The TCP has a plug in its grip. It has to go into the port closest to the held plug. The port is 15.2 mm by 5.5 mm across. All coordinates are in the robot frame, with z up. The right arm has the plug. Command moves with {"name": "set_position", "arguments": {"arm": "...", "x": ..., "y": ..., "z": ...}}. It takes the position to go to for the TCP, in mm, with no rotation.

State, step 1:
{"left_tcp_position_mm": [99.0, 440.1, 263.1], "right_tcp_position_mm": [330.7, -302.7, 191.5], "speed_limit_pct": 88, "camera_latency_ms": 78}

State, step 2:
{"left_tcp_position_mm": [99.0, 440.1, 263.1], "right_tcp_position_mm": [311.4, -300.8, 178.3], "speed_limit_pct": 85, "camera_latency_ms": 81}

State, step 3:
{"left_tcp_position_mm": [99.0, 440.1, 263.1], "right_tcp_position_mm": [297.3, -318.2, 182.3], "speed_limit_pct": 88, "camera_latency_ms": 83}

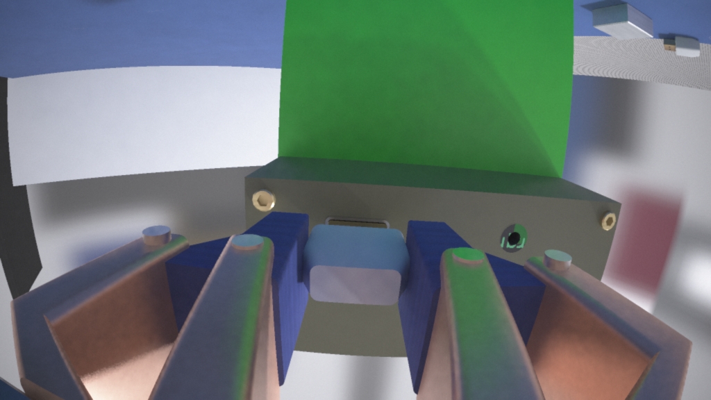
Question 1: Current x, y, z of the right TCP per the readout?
[297.3, -318.2, 182.3]
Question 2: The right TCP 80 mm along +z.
{"name": "set_position", "arguments": {"arm": "right", "x": 297.3, "y": -318.2, "z": 262.3}}
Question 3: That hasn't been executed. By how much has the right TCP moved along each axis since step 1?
[-33.4, -15.5, -9.2]
